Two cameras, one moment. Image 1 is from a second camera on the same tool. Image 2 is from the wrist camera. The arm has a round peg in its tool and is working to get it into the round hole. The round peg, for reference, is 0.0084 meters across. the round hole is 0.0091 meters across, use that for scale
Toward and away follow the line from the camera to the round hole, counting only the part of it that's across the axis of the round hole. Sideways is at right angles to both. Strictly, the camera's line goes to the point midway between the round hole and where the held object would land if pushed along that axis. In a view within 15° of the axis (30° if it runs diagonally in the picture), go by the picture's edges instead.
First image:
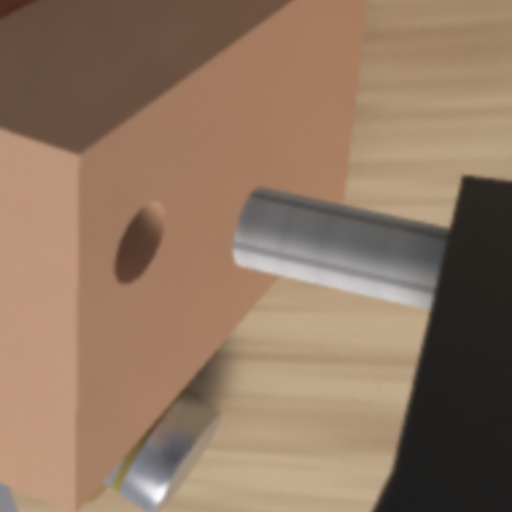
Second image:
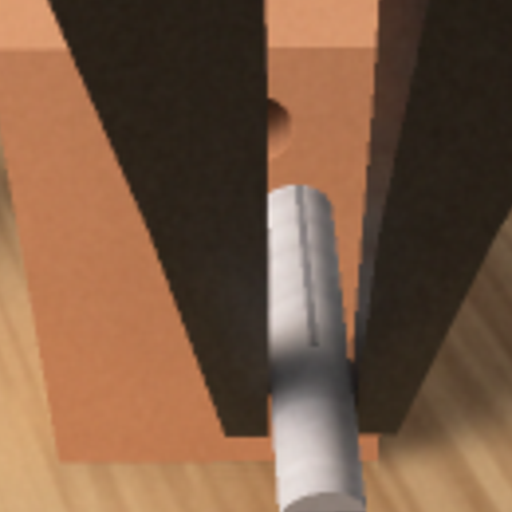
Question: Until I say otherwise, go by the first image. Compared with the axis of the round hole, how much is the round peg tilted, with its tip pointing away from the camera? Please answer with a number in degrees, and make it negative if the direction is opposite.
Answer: -2
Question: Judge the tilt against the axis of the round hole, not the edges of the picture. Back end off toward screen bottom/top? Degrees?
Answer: Toward screen top, 6°
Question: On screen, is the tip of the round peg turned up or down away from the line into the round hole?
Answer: down
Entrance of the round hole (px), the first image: (140, 243)
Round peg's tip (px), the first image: (250, 225)
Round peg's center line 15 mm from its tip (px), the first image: (383, 255)
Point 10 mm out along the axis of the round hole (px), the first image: (221, 271)
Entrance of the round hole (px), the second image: (254, 129)
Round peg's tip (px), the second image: (295, 213)
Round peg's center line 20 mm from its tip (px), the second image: (307, 349)
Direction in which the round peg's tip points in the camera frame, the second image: [-0.07, -0.83, 0.55]
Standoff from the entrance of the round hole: 1.1 cm
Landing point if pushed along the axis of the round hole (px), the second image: (293, 151)
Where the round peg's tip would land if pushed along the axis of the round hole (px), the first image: (158, 194)
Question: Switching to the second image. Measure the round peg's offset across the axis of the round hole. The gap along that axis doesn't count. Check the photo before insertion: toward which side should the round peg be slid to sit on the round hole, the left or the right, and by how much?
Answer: The left, 5 mm
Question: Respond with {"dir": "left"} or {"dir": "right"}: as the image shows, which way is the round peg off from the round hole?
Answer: {"dir": "right"}
